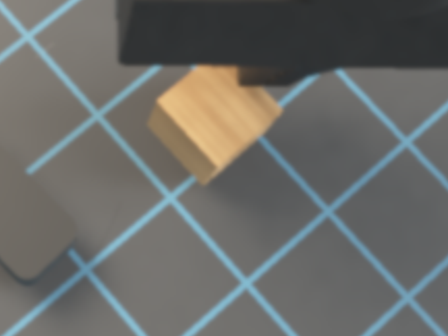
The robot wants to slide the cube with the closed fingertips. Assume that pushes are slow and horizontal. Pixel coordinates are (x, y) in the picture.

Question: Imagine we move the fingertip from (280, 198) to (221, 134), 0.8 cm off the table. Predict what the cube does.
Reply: It slides along with almost no turn.
